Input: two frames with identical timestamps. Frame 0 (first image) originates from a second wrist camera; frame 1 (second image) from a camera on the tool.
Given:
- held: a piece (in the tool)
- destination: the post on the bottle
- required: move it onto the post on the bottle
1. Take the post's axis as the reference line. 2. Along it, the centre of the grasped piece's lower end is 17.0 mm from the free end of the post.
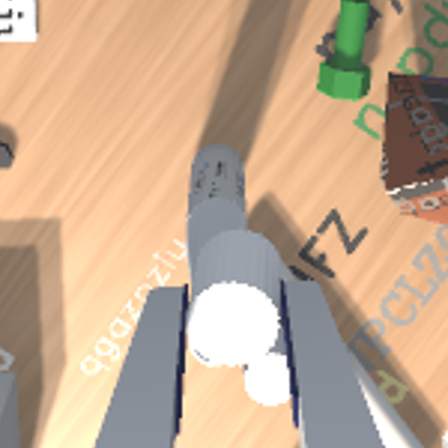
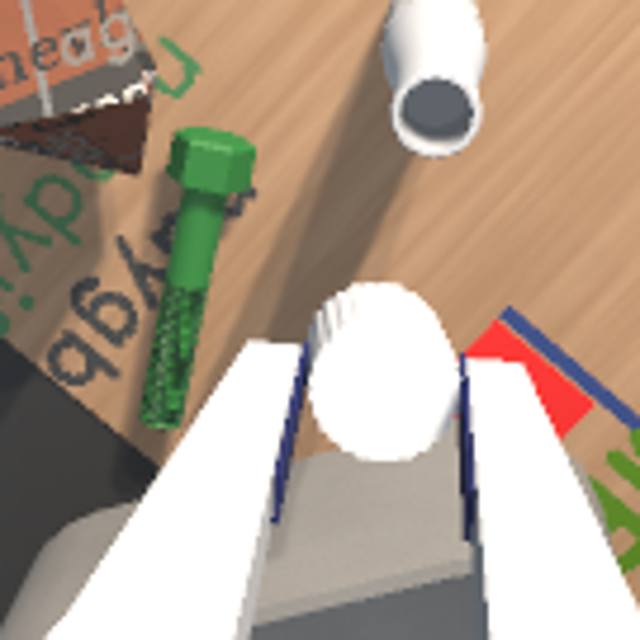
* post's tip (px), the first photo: (215, 341)
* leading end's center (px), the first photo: (239, 268)
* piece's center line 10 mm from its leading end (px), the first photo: (235, 302)
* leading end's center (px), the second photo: (374, 349)
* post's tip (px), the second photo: (436, 114)
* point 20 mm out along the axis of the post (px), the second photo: (437, 151)
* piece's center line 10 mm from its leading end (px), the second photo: (381, 373)
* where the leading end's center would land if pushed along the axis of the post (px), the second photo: (379, 302)
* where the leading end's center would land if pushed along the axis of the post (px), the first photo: (237, 226)
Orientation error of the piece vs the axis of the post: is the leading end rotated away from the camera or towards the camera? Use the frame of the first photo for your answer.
towards
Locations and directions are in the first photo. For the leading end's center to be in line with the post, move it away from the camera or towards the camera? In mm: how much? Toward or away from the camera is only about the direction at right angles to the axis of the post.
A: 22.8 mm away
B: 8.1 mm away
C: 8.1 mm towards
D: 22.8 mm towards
A
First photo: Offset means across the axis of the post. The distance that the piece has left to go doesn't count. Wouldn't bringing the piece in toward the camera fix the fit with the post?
No
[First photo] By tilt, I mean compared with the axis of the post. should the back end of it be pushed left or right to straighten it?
right
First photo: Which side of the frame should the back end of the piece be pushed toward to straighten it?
Right
